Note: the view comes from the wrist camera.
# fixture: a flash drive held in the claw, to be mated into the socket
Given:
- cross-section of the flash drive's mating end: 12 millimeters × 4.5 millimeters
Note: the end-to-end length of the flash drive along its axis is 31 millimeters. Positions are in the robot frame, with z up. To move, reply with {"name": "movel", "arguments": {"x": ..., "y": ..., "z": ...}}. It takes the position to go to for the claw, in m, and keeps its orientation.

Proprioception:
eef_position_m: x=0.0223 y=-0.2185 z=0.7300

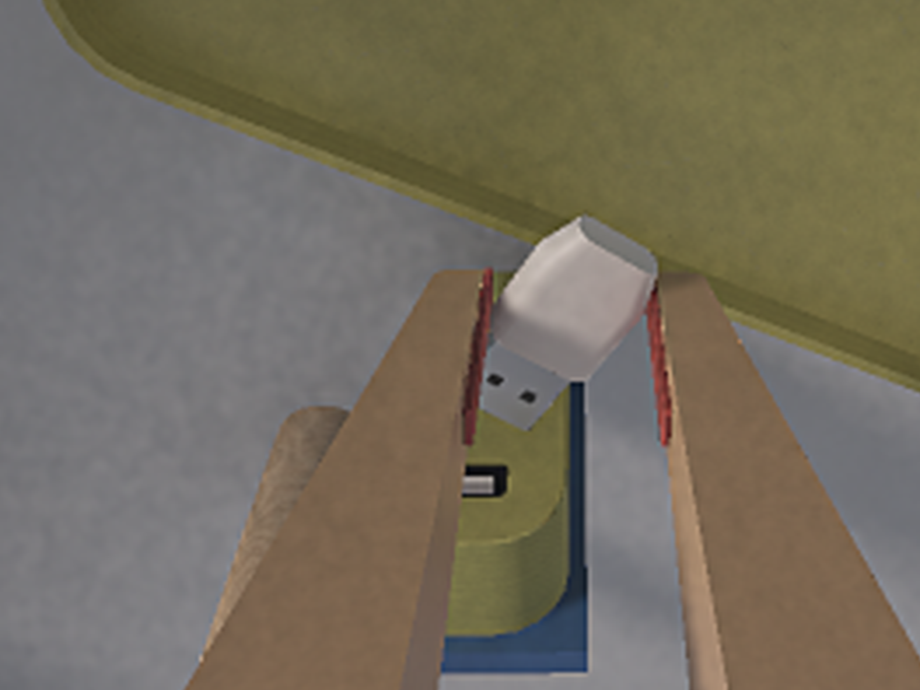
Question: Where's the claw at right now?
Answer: x=0.0223 y=-0.2185 z=0.7300
